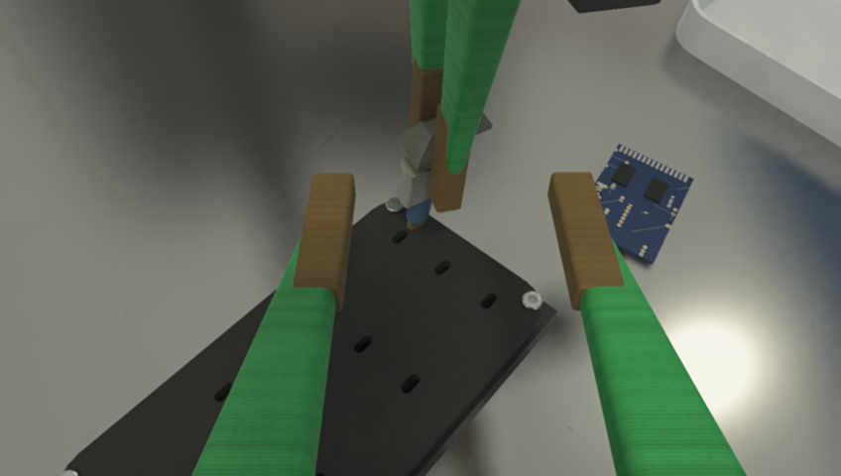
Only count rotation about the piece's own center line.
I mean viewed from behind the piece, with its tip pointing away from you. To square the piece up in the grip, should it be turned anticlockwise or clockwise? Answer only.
Clockwise
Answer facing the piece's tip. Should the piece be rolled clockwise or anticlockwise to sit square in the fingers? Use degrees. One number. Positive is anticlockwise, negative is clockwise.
15
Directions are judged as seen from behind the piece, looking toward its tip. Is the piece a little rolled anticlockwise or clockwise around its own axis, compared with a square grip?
Anticlockwise
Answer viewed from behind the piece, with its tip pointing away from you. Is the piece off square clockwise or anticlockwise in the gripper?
Anticlockwise
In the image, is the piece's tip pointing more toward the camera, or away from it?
Away
